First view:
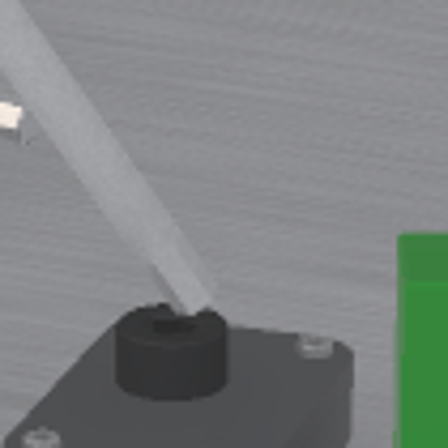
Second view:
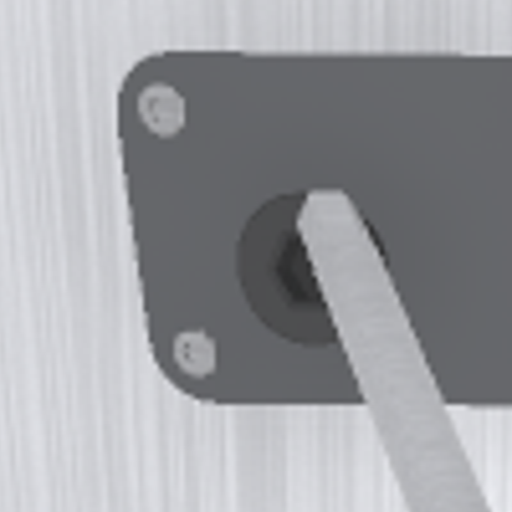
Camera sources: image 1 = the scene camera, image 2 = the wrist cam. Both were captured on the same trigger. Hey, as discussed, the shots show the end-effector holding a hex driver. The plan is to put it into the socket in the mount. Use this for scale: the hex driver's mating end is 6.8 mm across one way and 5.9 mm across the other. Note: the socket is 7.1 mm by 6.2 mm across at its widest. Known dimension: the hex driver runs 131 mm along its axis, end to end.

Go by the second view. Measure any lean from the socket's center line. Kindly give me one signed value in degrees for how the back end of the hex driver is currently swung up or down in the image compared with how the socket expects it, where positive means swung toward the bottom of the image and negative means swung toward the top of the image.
+25°
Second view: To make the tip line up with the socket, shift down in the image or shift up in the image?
down
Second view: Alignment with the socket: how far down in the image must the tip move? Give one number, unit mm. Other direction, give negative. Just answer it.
5
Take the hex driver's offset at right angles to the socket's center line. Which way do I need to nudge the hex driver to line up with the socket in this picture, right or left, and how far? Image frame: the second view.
Left, 4 mm
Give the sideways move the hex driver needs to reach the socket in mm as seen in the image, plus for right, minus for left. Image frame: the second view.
-4 mm
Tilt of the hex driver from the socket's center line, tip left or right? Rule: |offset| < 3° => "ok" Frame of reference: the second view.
left
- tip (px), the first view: (198,300)
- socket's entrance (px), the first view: (171,323)
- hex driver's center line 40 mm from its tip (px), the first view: (39,77)
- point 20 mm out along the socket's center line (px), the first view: (171,181)
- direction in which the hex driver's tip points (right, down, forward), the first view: [0.52, 0.69, 0.50]
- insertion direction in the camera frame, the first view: [0.01, 0.91, 0.41]
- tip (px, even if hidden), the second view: (328,218)
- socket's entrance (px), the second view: (305,270)
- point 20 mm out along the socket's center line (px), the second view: (258,277)
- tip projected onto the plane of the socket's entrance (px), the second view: (339,218)
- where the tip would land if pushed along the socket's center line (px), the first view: (198,338)
